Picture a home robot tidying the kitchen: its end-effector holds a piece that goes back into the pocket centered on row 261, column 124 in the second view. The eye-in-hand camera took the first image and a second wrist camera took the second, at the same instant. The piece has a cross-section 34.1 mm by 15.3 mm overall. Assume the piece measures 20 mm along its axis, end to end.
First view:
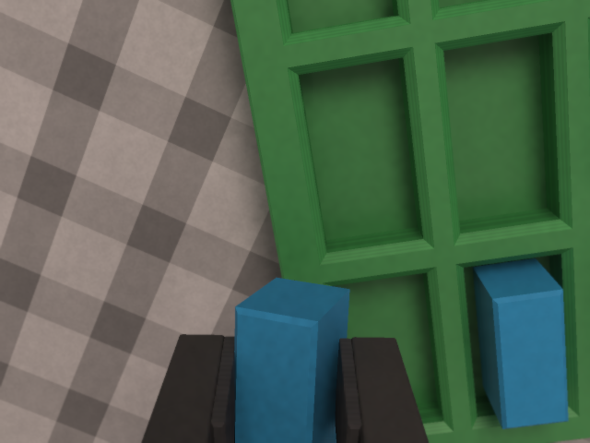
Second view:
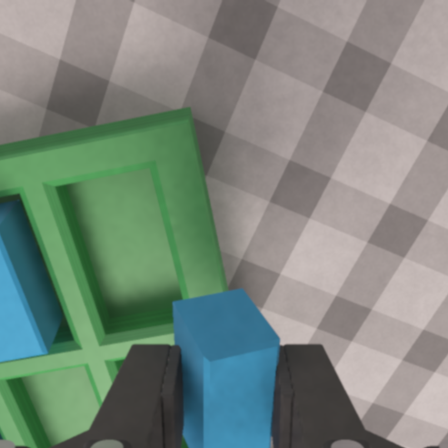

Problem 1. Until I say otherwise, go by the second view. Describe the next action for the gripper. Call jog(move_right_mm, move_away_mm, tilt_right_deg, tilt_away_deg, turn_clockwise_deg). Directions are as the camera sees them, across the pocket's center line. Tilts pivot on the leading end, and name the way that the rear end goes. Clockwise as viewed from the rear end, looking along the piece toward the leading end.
jog(-21.6, -9.4, -20, -2, -11)

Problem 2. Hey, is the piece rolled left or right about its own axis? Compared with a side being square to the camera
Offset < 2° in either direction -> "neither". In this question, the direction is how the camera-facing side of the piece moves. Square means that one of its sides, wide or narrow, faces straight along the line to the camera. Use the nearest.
Right
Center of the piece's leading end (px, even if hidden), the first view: x=310, y=361
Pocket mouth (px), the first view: x=390, y=360
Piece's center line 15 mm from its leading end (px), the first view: x=282, y=394
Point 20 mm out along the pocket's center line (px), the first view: x=401, y=408
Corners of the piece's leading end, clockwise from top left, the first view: x=282, y=281, x=346, y=291, x=337, y=440, x=276, y=426
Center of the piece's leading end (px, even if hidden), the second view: x=206, y=356
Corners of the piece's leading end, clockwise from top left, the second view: x=175, y=302, x=236, y=290, x=232, y=402, x=179, y=415
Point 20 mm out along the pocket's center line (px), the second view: x=114, y=299
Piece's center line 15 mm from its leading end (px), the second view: x=231, y=399
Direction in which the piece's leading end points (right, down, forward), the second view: [-0.36, -0.56, 0.75]
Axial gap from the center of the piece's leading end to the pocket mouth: 23.7 mm
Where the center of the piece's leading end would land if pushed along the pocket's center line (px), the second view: x=206, y=305
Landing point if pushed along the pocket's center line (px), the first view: x=310, y=310

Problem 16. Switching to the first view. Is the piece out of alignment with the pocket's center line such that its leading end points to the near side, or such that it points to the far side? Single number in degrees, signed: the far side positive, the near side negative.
9

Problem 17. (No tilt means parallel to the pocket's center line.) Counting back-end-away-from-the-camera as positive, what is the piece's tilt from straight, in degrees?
-9 degrees
